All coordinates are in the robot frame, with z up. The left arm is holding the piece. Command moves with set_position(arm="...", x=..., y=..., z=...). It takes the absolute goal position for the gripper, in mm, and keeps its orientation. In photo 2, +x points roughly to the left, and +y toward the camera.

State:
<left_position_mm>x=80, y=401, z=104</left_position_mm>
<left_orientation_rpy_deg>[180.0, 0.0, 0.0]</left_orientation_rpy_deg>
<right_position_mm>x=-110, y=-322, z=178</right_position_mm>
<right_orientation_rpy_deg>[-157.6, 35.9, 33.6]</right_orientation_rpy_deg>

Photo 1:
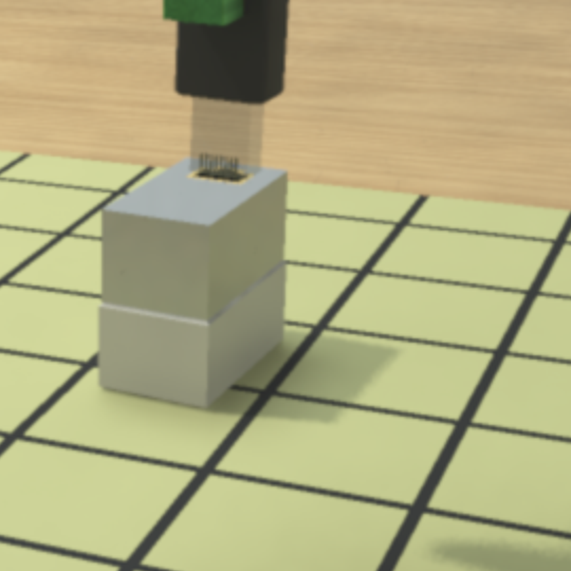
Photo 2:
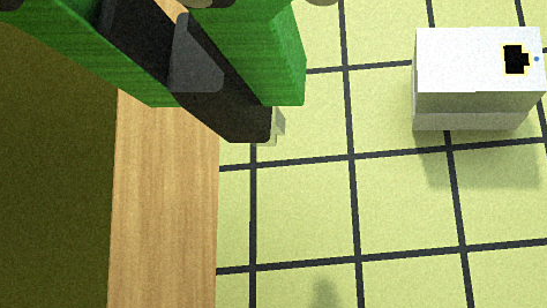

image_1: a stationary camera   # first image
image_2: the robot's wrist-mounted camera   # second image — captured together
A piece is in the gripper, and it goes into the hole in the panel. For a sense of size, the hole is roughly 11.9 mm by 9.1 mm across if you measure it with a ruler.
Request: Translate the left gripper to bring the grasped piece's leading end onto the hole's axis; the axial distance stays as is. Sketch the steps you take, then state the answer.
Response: Now at x=80, y=401, z=104
Move by x=-82, y=-35, z=0
x: 80 - 82 = -2
y: 401 - 35 = 366
z: 104 + 0 = 104
Answer: set_position(arm="left", x=-2, y=366, z=104)
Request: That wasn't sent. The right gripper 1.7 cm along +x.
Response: set_position(arm="right", x=-93, y=-322, z=178)
